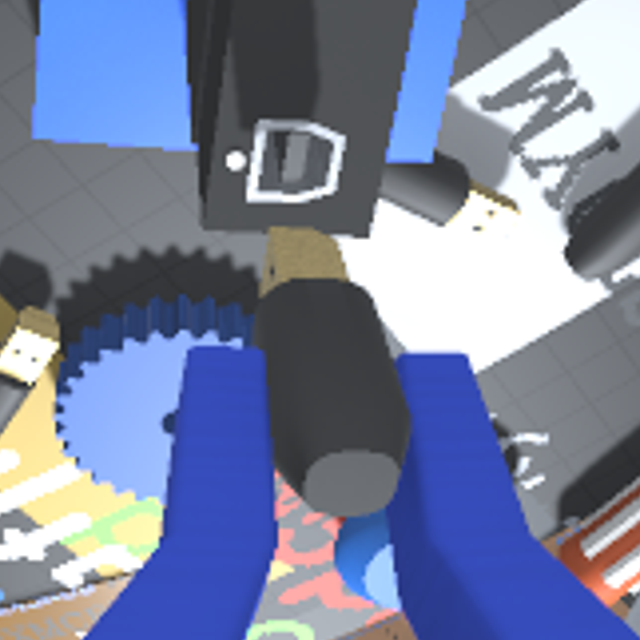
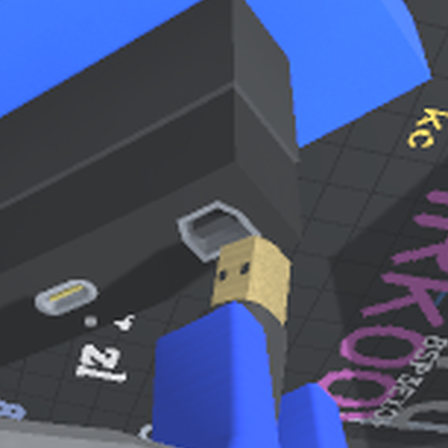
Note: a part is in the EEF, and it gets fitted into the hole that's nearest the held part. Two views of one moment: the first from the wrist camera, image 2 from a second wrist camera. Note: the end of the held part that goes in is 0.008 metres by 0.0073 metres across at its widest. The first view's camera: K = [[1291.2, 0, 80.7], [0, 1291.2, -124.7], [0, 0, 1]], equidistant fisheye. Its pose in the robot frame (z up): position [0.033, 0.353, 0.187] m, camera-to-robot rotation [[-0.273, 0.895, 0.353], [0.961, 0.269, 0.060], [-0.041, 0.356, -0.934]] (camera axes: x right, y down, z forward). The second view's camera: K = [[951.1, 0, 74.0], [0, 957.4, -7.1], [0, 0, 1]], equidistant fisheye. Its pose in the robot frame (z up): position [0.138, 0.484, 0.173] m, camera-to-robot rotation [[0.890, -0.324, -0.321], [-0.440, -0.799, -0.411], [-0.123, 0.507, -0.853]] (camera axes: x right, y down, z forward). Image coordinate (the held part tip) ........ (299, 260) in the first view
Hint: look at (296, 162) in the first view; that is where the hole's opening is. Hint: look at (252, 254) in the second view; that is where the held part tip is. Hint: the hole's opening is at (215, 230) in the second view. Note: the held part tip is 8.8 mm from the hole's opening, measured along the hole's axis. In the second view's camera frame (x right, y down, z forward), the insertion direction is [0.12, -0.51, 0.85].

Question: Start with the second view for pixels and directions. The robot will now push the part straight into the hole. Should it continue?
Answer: No. Swing the part's tail end 7° to the right and 5° toward the viewer, pivoting on its tip. Shift the part 5 mm to the left and 4 mm away from the viewer. Then slide it straight in.
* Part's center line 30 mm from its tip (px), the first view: (339, 434)
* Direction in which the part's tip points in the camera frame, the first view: [0.04, -0.22, 0.98]
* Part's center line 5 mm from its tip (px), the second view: (248, 283)
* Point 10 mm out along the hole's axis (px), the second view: (214, 280)
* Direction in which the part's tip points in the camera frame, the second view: [0.23, -0.57, 0.79]
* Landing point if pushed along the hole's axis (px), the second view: (251, 211)
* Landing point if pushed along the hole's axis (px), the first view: (291, 211)
